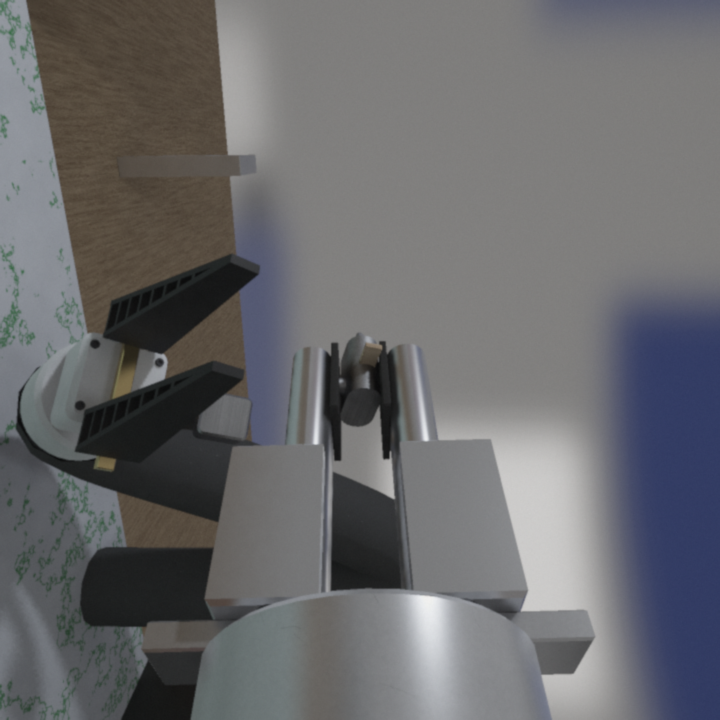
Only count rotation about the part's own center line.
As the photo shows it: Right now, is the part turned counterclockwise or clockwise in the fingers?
Clockwise

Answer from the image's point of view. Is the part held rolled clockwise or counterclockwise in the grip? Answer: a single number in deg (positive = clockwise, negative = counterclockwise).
17.0

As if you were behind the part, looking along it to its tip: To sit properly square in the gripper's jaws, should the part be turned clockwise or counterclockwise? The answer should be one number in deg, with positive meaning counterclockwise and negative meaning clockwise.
17.0
